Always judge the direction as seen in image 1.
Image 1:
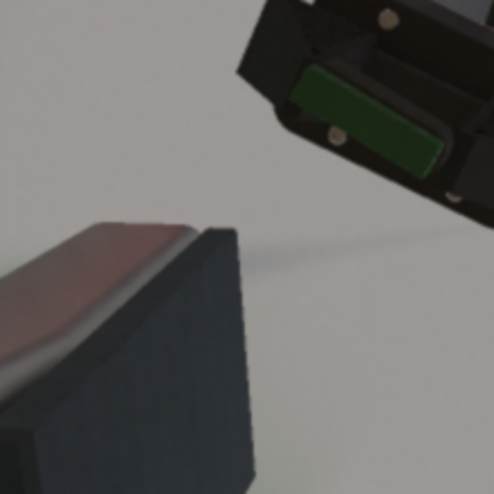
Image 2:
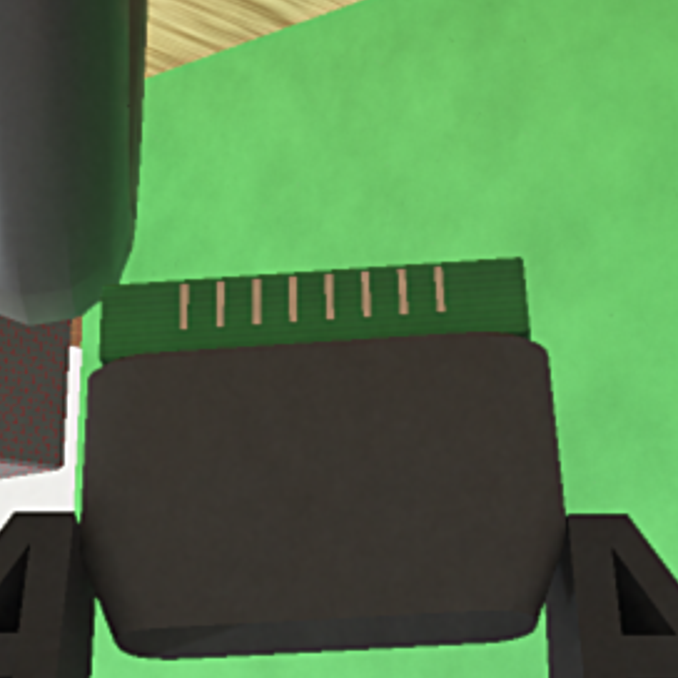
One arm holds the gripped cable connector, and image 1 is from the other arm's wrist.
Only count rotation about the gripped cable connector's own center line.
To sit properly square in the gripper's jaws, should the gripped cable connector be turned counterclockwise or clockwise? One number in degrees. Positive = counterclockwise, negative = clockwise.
5.8
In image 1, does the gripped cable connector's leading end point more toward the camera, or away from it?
toward
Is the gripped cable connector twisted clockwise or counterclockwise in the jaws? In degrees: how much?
clockwise, 5.8 deg
